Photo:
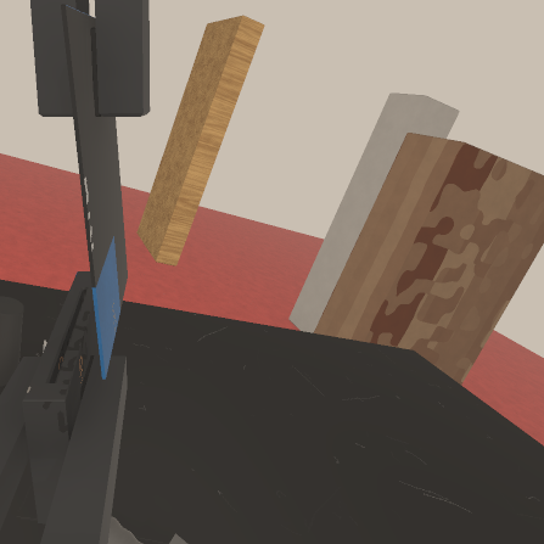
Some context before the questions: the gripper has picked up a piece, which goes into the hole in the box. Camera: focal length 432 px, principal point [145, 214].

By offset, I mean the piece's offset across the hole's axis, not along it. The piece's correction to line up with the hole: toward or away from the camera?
Away
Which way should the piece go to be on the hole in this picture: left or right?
left
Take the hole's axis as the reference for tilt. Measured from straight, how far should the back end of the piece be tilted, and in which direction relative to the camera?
3°, away from the camera
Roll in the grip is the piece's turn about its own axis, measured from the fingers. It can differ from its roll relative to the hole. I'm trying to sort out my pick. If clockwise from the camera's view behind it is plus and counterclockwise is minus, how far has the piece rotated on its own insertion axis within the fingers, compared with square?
-5°
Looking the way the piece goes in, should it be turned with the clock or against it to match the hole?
Against it
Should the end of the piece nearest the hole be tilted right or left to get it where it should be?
left
